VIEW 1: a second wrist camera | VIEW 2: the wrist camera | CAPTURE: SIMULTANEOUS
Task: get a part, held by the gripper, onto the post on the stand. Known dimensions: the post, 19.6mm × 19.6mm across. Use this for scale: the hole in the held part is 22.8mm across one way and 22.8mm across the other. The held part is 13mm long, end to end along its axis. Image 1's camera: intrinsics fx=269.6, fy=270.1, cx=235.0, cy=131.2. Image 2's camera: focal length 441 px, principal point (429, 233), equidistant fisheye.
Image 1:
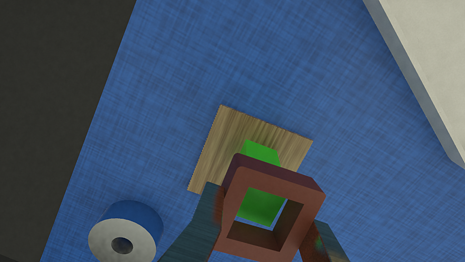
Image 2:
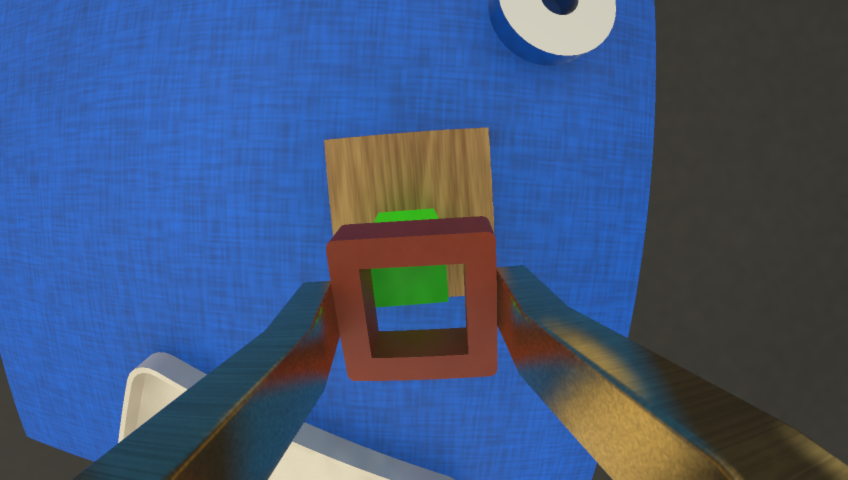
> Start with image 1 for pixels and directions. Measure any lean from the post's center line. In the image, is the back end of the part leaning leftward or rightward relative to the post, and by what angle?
Rightward, 8°
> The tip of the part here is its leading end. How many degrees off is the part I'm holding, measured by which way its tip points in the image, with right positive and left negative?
-8°
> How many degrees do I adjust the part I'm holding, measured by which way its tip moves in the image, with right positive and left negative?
8°
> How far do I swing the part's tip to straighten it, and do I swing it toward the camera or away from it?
4°, toward the camera
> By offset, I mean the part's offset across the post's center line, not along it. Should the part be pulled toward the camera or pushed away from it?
pushed
